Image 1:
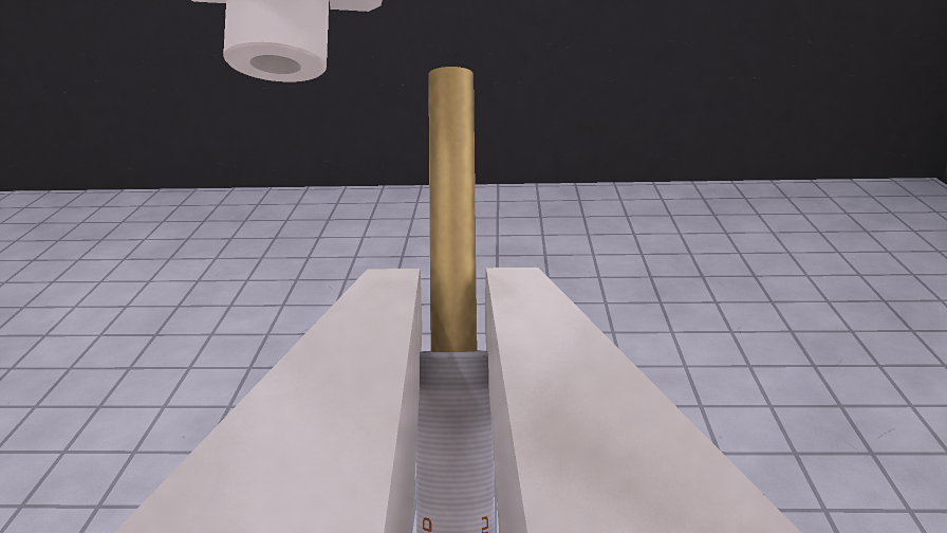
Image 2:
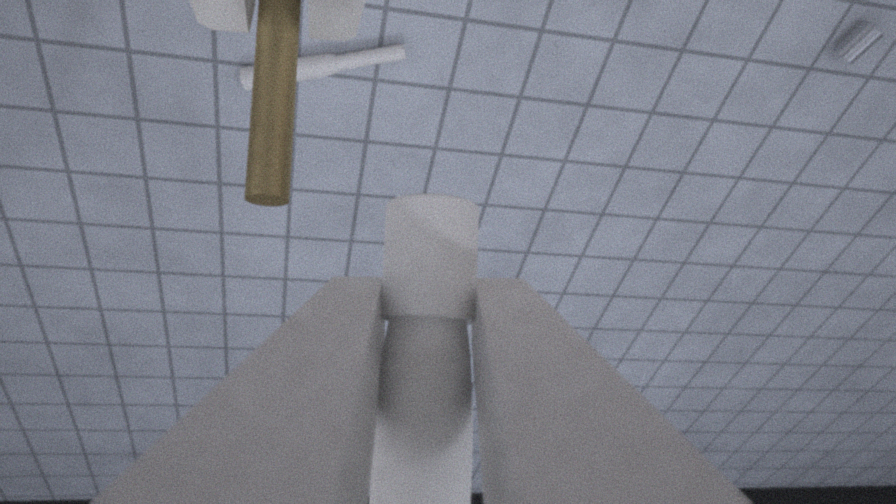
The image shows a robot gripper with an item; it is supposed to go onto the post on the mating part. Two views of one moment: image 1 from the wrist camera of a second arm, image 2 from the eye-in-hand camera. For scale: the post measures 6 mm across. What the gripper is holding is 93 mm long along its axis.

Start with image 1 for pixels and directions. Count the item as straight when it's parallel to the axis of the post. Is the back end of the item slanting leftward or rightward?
It slants rightward.
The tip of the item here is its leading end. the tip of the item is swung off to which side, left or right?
left
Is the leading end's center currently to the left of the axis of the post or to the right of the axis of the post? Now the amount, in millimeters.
Left, 22.7 mm
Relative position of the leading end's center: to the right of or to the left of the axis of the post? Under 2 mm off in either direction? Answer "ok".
Left
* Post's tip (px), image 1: x=451, y=74
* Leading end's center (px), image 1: x=275, y=64
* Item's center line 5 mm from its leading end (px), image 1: x=277, y=27
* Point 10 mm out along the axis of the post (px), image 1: x=450, y=2
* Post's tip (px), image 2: x=266, y=200
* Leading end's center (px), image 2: x=432, y=205
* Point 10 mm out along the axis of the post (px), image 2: x=262, y=272
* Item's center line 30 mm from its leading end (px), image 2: x=423, y=430
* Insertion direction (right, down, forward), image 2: [0.01, -0.98, 0.21]
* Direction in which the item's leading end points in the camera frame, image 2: [0.04, -0.98, 0.20]
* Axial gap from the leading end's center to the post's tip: 0.4 mm
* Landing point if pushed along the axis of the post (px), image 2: x=432, y=203
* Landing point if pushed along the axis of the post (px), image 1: x=275, y=67
